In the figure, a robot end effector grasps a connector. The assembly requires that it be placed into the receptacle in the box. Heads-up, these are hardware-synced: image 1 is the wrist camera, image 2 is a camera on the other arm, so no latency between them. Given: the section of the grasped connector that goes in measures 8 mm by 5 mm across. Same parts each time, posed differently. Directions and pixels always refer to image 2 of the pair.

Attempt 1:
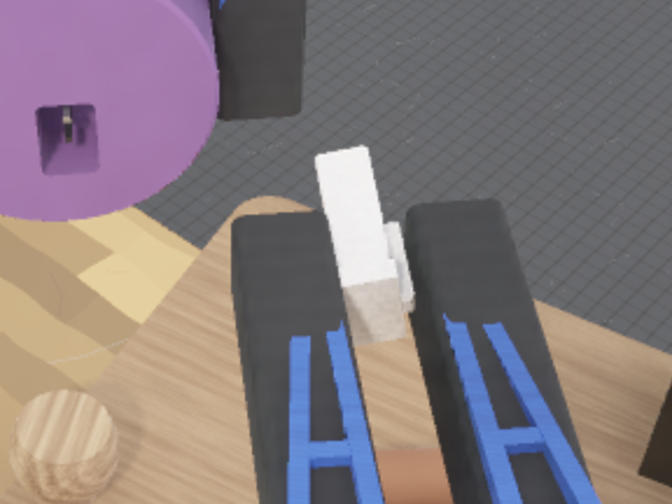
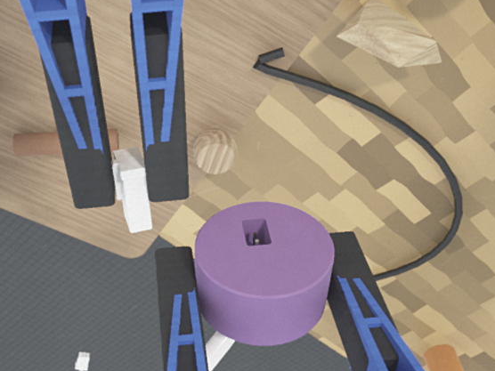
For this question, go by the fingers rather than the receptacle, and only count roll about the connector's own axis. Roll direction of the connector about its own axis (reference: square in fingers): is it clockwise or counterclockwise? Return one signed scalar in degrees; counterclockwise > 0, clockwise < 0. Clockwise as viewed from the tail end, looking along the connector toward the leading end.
10
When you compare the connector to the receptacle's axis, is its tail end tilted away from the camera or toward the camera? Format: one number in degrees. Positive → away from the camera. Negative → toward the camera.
7
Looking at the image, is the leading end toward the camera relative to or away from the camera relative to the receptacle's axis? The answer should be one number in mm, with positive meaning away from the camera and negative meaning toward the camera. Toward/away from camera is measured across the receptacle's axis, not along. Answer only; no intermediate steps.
4
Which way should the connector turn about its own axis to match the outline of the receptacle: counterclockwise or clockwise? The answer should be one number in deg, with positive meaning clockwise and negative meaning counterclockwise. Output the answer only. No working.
10
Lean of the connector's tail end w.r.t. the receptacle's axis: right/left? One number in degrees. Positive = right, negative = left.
-1
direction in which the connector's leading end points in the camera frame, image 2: [0.08, 0.78, 0.62]
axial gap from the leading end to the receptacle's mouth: 1 mm

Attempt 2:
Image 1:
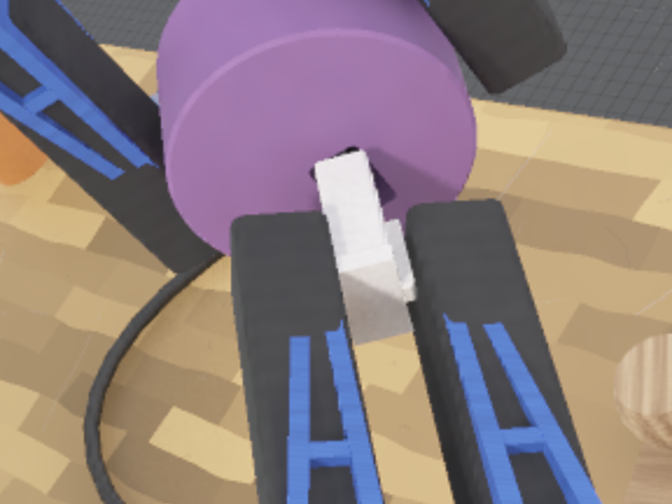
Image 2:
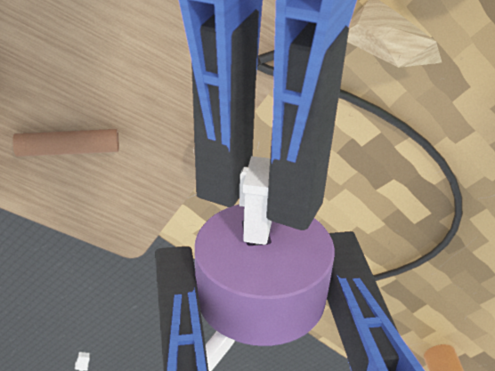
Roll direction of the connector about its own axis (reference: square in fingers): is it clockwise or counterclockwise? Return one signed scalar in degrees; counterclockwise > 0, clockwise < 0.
15
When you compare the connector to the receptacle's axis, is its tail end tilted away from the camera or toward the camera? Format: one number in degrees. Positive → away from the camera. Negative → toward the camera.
0
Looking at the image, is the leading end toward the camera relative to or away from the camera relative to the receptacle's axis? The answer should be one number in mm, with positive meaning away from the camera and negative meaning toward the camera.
-1
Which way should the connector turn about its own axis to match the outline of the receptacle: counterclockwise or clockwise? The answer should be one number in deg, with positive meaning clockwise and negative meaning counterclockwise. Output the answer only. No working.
-19
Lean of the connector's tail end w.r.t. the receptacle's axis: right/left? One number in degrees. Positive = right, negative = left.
0
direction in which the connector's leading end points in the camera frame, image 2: [0.06, 0.70, 0.71]
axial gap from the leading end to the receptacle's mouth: 2 mm

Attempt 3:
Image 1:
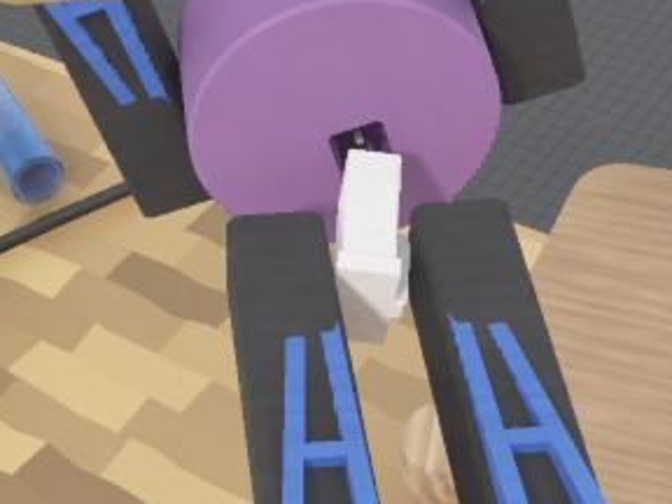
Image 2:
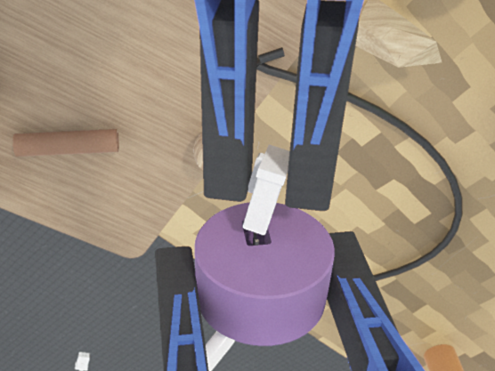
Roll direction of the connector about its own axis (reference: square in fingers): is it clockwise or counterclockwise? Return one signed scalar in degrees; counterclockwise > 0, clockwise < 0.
-5
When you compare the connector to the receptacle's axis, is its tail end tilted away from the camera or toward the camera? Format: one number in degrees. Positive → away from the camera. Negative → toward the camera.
3
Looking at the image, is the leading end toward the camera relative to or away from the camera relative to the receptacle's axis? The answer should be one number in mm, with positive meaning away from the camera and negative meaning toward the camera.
0
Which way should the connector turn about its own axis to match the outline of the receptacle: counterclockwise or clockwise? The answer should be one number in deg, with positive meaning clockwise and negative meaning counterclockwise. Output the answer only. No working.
-23
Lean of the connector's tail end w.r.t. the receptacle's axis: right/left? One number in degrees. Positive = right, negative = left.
11
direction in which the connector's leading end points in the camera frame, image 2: [-0.15, 0.71, 0.69]
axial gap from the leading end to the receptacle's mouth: 3 mm

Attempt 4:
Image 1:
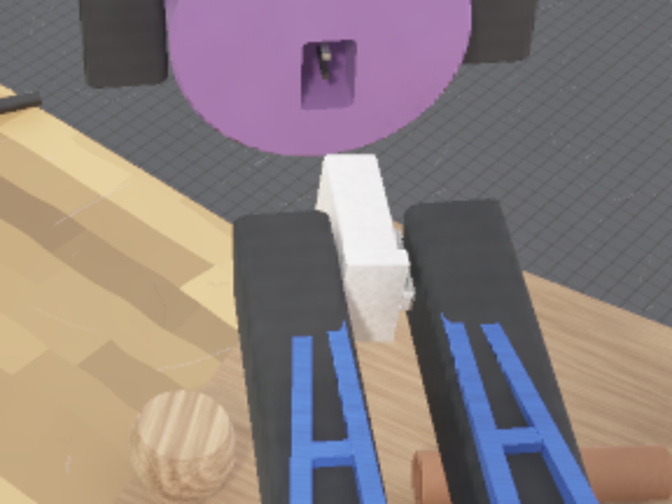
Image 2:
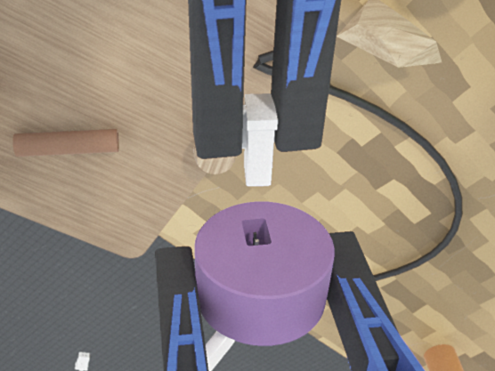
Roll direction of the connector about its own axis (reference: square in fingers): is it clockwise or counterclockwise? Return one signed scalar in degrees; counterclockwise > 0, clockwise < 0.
-5
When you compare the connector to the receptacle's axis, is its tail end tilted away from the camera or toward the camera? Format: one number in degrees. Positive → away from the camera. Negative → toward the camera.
0
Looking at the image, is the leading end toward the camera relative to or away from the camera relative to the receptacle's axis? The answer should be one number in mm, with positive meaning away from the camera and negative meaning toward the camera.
3
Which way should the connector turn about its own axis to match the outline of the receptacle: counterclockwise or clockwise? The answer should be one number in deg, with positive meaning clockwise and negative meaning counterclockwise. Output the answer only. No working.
-5
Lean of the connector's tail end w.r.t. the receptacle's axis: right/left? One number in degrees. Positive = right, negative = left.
0
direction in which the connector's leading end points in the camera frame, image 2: [0.06, 0.70, 0.71]
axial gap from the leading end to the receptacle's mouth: 14 mm

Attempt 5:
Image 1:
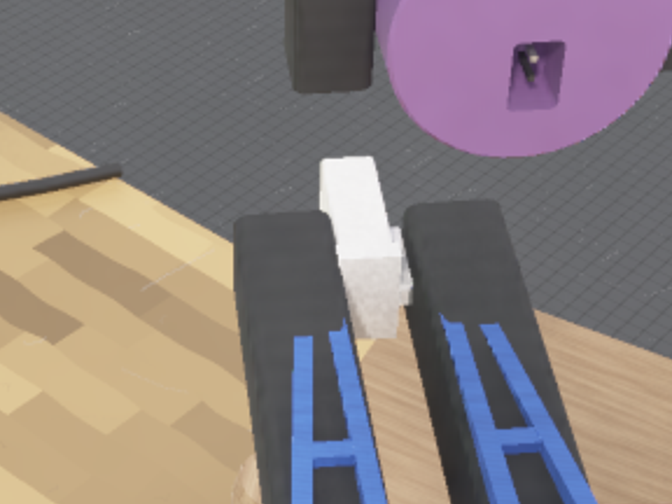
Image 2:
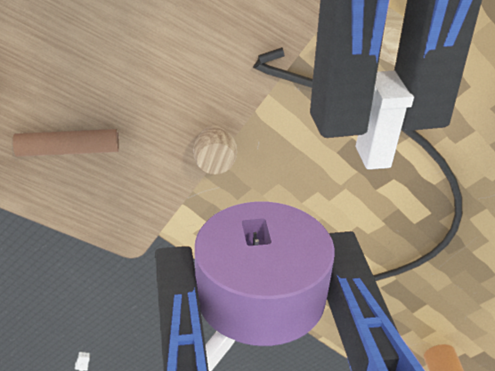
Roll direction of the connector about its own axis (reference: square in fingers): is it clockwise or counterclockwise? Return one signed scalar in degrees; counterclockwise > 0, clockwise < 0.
0
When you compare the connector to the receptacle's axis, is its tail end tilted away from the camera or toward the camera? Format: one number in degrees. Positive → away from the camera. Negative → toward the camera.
0
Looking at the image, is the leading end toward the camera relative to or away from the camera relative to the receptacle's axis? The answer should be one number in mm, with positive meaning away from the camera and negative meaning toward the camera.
7
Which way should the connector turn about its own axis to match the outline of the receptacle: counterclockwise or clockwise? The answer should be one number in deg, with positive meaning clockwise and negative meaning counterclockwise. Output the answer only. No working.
0
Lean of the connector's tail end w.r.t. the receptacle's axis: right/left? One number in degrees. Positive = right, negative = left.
1
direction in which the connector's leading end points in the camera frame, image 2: [0.04, 0.71, 0.71]
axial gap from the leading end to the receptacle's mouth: 18 mm
